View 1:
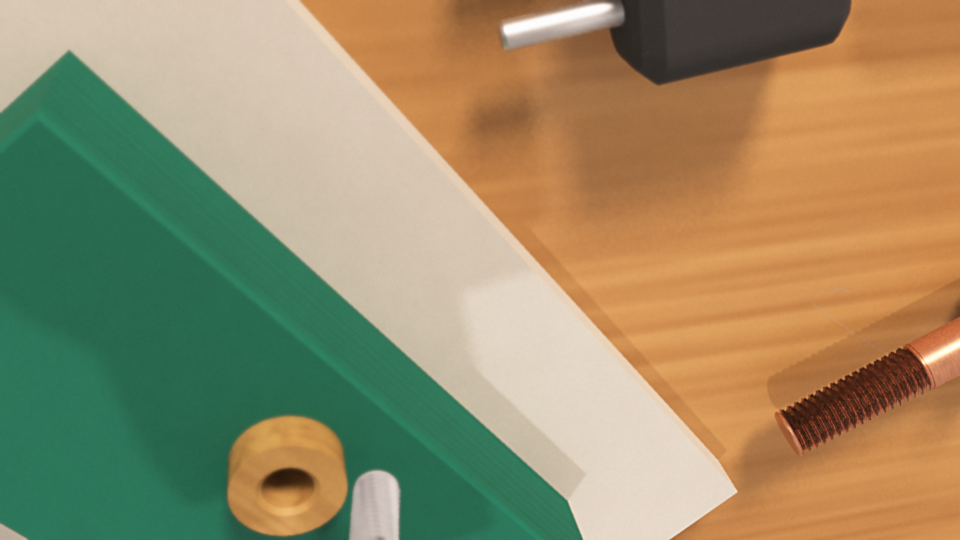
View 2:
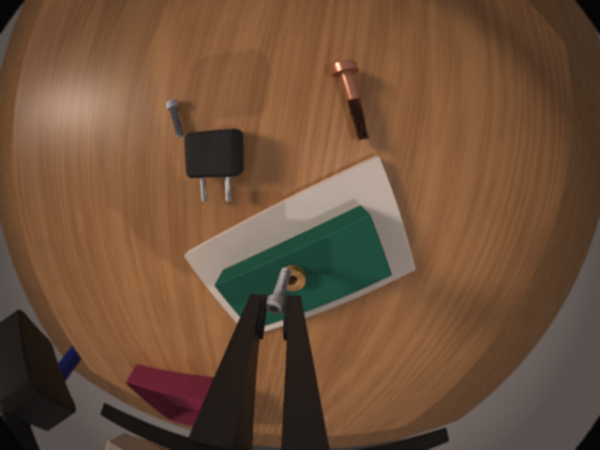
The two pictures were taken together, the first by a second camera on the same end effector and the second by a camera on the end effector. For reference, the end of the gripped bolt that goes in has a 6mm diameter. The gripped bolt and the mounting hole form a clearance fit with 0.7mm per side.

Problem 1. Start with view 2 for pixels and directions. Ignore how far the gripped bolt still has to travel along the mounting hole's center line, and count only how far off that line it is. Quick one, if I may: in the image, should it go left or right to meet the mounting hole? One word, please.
right

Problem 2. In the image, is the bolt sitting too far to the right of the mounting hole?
No

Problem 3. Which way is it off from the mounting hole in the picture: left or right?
Left

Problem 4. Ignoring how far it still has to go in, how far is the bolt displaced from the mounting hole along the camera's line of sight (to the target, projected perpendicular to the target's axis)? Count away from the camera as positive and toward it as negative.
-12.1 mm

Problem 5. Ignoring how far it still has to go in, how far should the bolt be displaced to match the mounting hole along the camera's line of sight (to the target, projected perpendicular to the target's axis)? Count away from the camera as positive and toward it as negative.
+12.1 mm

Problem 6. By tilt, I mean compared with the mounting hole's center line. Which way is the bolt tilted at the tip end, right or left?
Right

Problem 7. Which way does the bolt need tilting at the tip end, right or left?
Left

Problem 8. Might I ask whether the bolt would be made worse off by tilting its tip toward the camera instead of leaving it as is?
Yes

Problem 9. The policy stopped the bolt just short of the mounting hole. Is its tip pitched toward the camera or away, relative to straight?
Its tip is pitched toward the camera.
